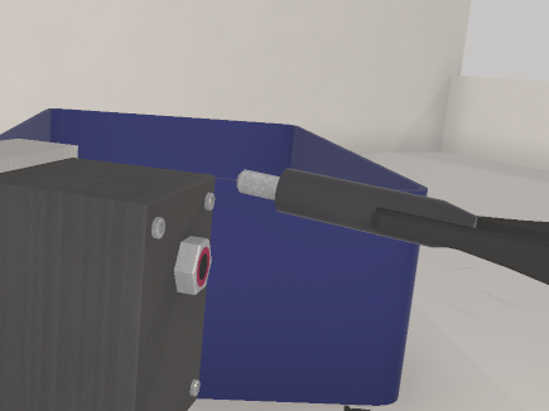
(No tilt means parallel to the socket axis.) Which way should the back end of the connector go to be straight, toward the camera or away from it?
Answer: Away from the camera, by 8°.
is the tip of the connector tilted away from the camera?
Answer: yes
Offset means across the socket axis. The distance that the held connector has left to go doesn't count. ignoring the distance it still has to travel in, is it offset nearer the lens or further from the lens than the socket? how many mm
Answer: further from the lens, 12.0 mm
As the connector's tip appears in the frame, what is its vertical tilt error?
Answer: Tip tilted up
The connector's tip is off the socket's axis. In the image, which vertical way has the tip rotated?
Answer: Up
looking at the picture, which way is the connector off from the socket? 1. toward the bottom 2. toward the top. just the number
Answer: 2
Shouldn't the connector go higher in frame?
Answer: No
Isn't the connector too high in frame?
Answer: Yes
